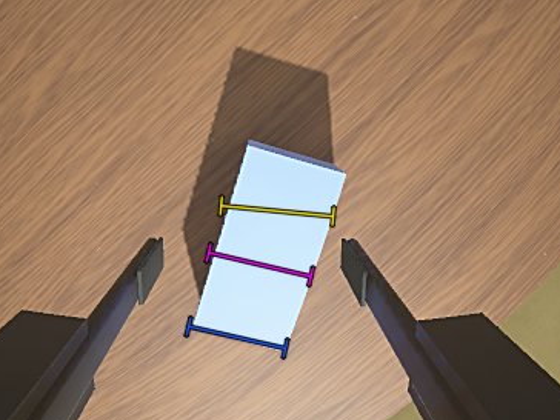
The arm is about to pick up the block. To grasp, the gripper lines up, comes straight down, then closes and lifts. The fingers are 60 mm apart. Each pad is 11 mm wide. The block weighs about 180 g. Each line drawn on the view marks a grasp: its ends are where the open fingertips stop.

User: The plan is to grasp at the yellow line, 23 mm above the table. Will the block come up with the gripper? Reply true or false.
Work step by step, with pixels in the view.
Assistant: Open fingertips: (221, 205) and (333, 216)
Way in: clear.
The fingers overlap it by 15 mm from their tips.
Width at the pads: 53 mm
Once gripped, the pads press on it about 10° from head-on.
Weight: about 180 g
Center of mass: (266, 245), 21 mm horizontally from the middle of where it's gripped
The pads can hold that.
Answer: true
